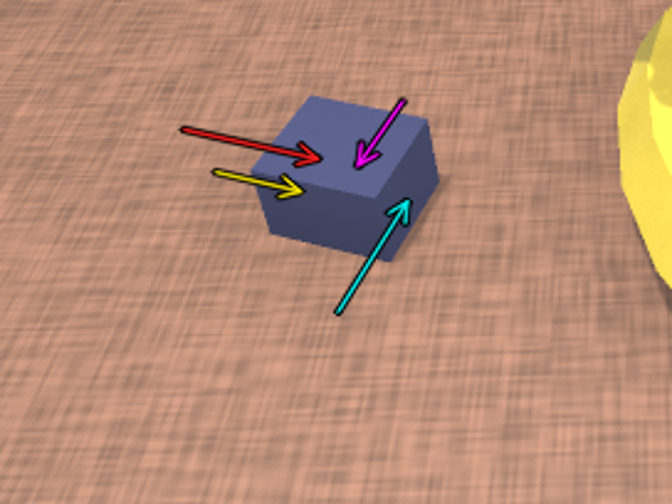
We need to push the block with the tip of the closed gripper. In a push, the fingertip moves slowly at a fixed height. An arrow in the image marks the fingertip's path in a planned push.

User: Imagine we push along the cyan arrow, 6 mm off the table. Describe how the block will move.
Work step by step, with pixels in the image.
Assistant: The push goes from (337, 312) to (407, 201).
In the image, it goes mostly up.
The center of mass is at (349, 176). Projected to the push's height, it's at (353, 192).
The push's line passes right of the center of mass.
Pushing up, right of the center of mass, turns it counterclockwise.
Answer: It slides, and turns counterclockwise by about 45° (seen from above).
